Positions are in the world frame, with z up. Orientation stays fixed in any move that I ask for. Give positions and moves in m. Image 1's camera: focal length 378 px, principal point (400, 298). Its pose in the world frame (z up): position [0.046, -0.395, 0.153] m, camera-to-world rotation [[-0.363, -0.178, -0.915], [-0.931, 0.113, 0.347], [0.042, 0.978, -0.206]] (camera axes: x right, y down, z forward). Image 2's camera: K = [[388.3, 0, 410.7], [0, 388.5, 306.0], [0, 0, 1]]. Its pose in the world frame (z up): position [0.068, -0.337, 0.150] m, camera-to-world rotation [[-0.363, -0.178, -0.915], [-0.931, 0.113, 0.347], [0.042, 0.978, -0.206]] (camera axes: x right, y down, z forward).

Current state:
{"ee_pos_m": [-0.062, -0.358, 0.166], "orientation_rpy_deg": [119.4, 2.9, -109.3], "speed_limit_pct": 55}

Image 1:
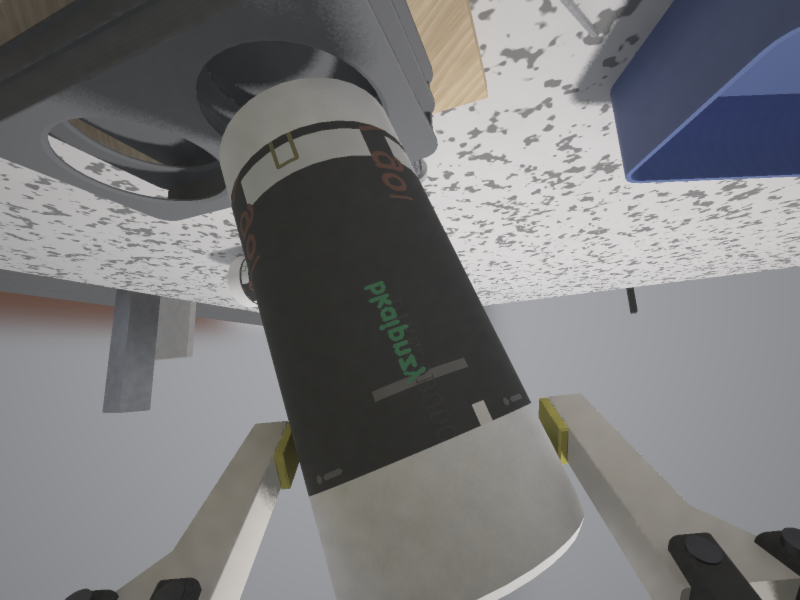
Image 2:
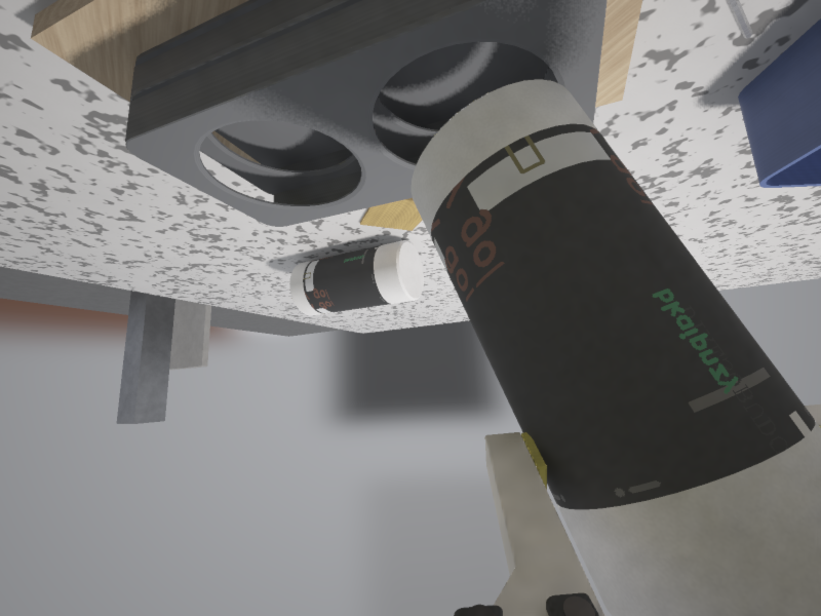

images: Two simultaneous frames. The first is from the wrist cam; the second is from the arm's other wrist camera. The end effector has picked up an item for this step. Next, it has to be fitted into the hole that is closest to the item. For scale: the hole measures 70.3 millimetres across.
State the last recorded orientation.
[119.4, 2.9, -109.3]
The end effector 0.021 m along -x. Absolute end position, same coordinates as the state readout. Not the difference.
[-0.083, -0.358, 0.166]
